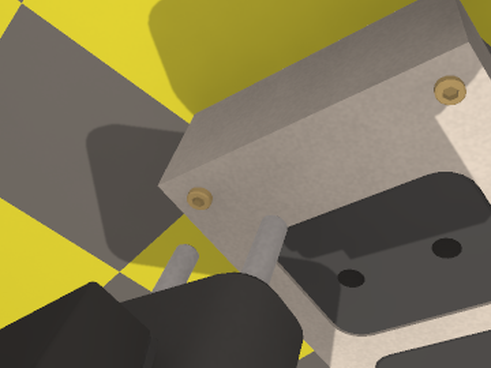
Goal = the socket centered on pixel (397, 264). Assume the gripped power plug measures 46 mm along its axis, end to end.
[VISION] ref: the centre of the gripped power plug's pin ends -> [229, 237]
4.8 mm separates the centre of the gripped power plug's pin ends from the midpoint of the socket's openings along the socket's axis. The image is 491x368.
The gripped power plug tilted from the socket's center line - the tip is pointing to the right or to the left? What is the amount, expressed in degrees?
6 deg right
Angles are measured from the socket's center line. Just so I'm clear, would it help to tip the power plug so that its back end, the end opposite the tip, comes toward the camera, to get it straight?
No
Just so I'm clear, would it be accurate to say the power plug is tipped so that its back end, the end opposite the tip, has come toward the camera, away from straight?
Yes
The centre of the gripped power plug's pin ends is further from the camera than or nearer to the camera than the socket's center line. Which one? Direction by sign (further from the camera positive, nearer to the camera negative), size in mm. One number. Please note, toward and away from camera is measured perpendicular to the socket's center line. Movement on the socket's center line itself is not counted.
-5.6
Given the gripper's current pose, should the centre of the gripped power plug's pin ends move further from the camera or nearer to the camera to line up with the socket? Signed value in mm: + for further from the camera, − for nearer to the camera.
+5.6
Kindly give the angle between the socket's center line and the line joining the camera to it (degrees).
51
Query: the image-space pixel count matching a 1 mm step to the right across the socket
5.7
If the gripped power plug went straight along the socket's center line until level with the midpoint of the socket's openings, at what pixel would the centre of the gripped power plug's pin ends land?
[236, 216]
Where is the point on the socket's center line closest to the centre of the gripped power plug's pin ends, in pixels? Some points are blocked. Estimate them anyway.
[397, 288]
